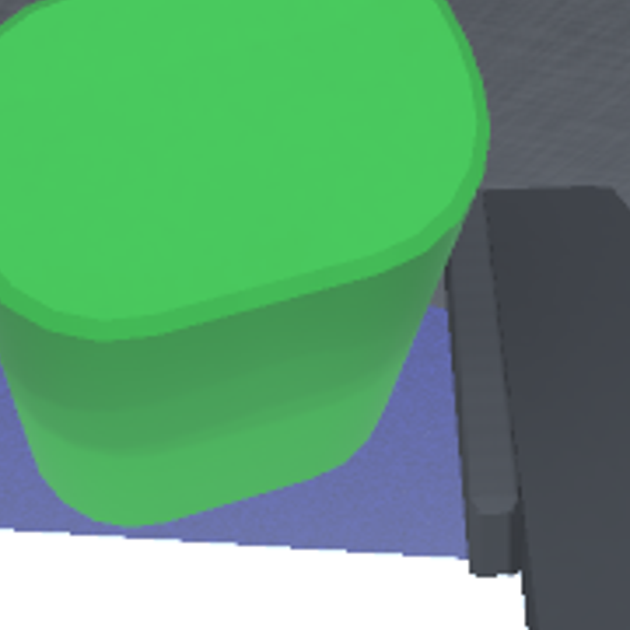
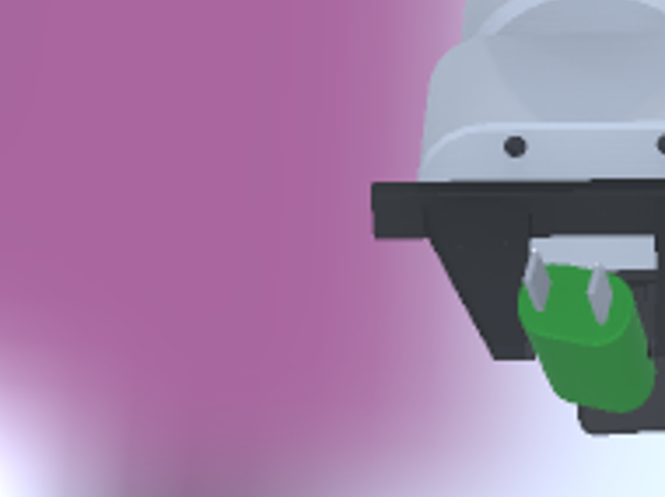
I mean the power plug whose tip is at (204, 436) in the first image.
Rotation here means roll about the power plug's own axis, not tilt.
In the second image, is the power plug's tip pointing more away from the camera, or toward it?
toward
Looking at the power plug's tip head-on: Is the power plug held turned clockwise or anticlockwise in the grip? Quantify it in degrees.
clockwise, 14.8°
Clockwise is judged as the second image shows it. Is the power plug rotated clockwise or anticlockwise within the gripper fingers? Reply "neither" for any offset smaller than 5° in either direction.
clockwise
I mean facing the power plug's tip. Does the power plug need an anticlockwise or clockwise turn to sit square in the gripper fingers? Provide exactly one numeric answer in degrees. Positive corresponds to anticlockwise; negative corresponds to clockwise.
+14.8
